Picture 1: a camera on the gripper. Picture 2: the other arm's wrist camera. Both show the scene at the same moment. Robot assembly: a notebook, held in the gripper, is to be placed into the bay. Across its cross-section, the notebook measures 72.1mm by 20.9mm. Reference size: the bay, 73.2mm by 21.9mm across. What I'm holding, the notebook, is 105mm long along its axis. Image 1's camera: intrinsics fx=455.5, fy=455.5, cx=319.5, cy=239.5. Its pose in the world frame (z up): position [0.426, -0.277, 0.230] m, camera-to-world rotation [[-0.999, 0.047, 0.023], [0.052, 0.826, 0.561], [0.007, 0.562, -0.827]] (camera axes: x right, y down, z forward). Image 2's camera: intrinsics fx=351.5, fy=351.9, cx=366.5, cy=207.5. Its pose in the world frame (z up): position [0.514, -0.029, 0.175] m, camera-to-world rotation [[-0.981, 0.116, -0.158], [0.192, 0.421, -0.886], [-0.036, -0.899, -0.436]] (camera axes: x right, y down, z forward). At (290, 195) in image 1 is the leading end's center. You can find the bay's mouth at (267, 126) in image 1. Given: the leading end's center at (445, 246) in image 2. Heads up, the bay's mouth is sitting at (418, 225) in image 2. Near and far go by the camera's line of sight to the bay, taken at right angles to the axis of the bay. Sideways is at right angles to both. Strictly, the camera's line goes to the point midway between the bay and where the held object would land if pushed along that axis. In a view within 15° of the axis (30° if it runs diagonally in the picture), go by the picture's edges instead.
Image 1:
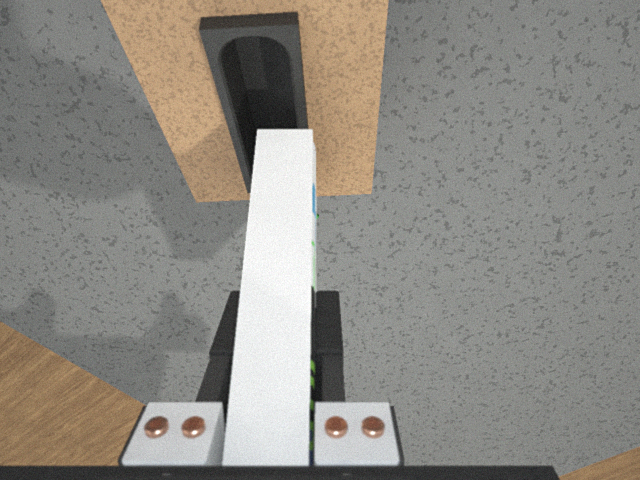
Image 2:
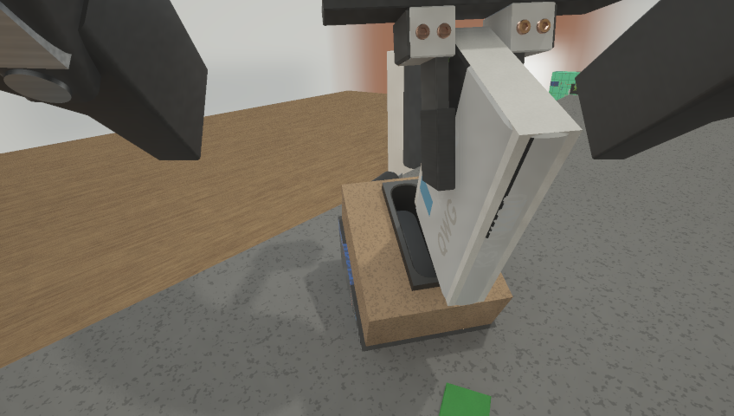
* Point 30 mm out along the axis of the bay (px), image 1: (264, 190)
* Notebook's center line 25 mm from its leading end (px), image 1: (288, 247)
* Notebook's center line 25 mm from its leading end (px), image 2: (454, 218)
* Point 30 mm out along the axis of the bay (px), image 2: (426, 194)
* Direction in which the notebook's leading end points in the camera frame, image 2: [-0.02, 0.66, 0.75]
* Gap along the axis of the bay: 13.0 mm
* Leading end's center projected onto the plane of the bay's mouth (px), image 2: (440, 258)
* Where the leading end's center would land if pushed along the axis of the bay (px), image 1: (290, 170)

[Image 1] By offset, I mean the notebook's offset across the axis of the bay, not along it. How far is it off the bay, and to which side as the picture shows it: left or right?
9.6 mm to the right

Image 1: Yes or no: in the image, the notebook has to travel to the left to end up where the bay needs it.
Yes

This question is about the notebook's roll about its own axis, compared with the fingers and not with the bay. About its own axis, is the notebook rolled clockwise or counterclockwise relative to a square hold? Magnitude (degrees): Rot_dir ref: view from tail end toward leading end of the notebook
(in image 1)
0 deg

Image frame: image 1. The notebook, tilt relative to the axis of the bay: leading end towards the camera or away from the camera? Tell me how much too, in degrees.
1 deg away

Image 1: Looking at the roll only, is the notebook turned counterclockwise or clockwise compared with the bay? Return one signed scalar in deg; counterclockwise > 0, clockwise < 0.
-3

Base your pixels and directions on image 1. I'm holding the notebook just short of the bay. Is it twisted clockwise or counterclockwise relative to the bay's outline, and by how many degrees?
Clockwise, 3 degrees.

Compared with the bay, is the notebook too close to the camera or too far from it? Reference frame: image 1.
Too far

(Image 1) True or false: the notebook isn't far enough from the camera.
False

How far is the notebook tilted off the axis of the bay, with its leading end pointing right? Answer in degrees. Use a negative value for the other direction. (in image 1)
+2

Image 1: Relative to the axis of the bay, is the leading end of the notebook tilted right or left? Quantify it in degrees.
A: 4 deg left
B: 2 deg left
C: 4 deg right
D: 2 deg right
D
